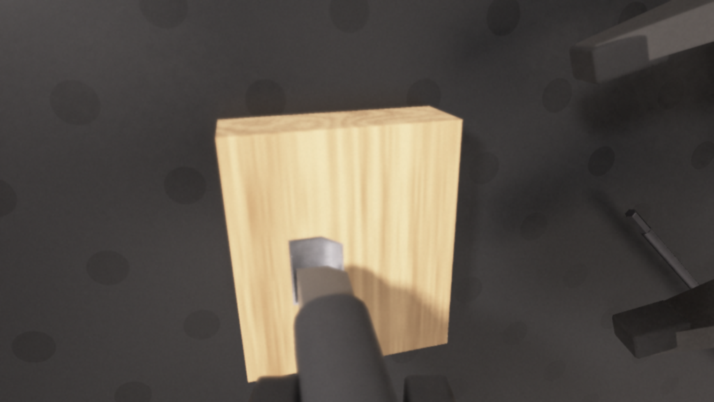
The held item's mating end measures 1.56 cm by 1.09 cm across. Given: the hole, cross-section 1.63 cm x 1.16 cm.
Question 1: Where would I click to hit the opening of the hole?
(317,269)
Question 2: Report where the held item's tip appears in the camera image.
(322,293)
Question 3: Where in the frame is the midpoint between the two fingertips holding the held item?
(352,396)
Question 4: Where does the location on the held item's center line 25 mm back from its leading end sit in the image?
(343,389)
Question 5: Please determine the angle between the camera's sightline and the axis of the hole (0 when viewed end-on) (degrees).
31 deg
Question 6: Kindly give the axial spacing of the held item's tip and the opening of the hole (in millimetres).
8 mm
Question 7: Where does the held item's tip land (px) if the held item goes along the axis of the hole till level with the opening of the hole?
(316,275)
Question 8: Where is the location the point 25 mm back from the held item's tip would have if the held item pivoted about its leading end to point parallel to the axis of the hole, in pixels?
(349,371)
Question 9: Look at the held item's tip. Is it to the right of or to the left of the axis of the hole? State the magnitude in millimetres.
Left, 1 mm
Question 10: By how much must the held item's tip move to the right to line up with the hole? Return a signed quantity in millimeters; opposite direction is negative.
+1
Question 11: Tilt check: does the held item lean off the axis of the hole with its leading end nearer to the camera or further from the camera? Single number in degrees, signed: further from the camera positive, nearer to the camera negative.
-8
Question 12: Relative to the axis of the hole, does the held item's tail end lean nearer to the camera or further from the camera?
Further
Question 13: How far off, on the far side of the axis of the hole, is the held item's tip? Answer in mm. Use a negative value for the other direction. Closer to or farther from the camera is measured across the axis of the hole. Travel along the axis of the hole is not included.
+1
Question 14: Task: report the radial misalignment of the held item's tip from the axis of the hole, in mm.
1 mm
